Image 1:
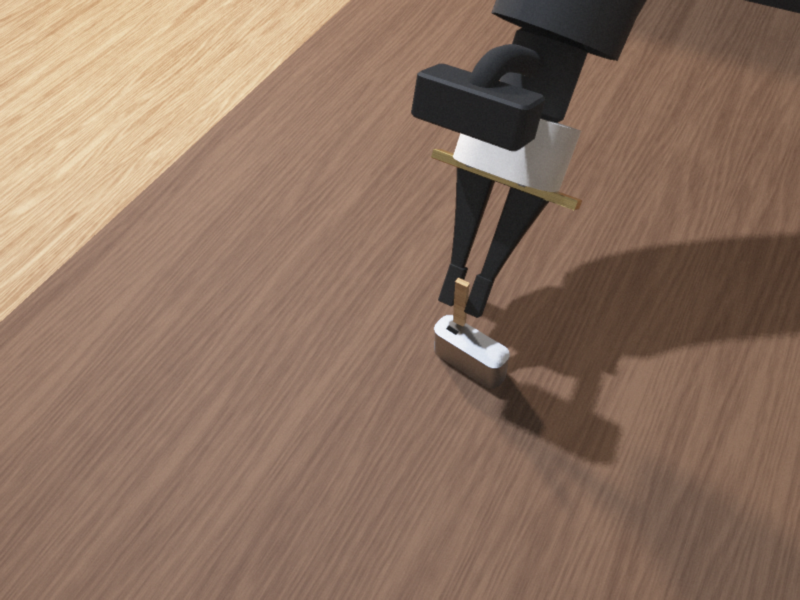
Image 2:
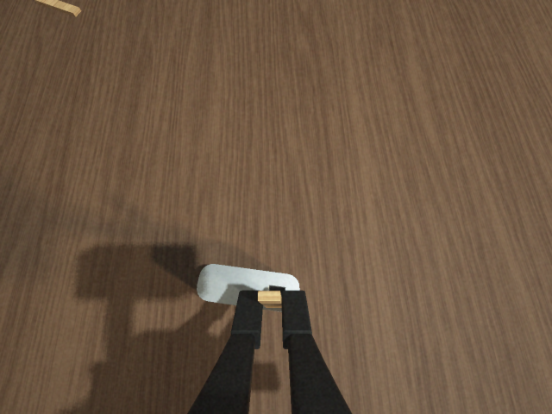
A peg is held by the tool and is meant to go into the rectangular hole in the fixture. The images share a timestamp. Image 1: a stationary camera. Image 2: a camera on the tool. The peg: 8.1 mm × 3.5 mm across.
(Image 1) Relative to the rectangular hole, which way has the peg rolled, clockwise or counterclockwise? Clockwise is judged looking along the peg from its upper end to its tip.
counterclockwise
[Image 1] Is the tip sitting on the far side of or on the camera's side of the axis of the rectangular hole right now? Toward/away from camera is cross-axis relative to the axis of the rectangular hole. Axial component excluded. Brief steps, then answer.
Tip at (459,322), rectangular hole at (452,330)
Gap along the axis ≈ 1.6 mm
Pushed straight in, it lands at (459,323)
Its miss has a component of 6.8 px away from the camera
Scale that way ≈ 1.21 px/mm
Offset = 6.8 / 1.21 = 5.6 mm
So: far side
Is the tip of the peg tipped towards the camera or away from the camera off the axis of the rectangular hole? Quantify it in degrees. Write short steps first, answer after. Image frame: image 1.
If it were straight, the peg would be seen about 37° from end-on
It's seen about 34° from end-on
Its upper end leans 37 - 34 = 3° towards the camera, so its tip points away from the camera
So: away, 3 degrees
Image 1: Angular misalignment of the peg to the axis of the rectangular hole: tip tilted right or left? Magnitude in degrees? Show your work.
Tip at (459,322)
30 mm back along its center line: (461,295)
If it were straight, that would be at (461,294)
The difference has a component of 0.5 px right
At about 1.58 px/mm, that's 0.5 / 1.58 = 0.3 mm
Its upper end leans asin(0.3 / 30) = 1° that way, so its tip points left
So: left, 1 degree
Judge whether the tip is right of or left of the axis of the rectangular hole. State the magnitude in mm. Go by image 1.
right, 4.1 mm
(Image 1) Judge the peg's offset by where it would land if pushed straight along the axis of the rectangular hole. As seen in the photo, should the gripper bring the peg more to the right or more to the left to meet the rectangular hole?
It should bring it more to the left.
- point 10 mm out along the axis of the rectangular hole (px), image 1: (453,321)
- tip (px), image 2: (274,304)
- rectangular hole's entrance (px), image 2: (276,290)
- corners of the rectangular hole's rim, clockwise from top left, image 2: (269,285), (285,287), (284,295), (268,292)
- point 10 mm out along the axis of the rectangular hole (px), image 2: (276,288)
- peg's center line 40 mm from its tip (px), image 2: (269,296)
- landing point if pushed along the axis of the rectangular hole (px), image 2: (274,304)
